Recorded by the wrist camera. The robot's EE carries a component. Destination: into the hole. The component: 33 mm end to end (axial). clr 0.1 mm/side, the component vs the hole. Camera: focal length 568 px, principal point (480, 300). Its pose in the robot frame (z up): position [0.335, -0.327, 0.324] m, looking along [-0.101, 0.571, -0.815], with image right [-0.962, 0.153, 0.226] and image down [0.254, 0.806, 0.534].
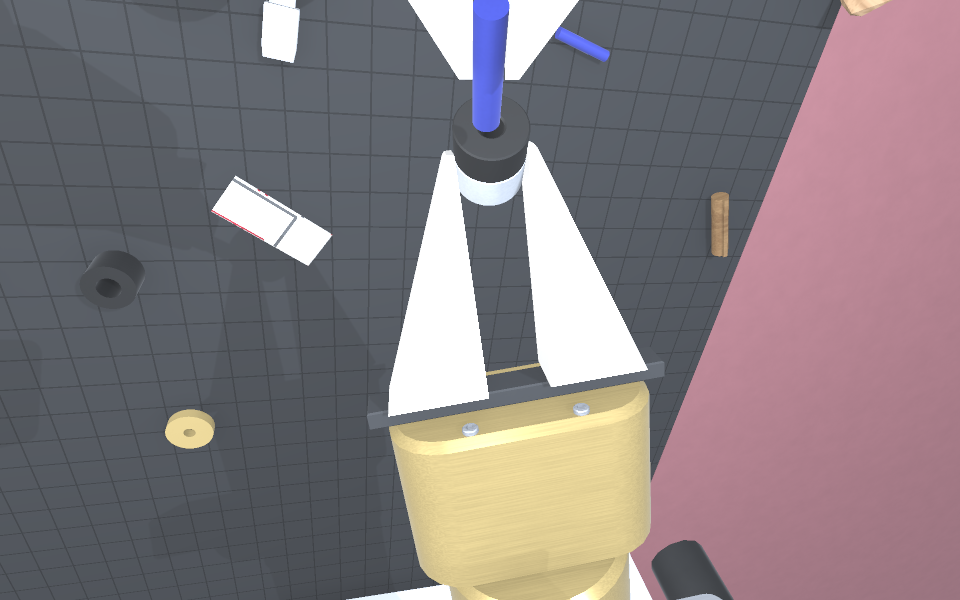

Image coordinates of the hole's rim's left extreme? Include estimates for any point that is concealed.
(478, 125)
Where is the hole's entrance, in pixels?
(491, 125)
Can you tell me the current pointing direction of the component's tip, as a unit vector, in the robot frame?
[-0.01, 0.78, -0.62]
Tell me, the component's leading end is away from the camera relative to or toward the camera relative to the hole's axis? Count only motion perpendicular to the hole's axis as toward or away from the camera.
Toward
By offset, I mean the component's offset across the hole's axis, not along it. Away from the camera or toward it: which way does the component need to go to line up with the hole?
away
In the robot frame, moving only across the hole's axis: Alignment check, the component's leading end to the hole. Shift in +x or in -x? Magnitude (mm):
-x, 3.1 mm
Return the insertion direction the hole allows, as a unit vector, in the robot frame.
[0.00, 0.80, -0.61]
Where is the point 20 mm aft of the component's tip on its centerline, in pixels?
(488, 57)
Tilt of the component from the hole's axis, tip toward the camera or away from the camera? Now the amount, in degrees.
Away, 1°
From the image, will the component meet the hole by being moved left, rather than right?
No
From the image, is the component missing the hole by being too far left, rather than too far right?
Yes
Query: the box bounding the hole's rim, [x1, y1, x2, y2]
[478, 114, 504, 137]
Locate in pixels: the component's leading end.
(486, 120)
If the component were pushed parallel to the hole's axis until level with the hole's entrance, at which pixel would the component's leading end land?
(485, 146)
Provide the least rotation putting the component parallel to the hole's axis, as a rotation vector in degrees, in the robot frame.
[1, 0, 0]
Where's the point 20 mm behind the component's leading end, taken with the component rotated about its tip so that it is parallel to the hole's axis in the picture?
(488, 56)
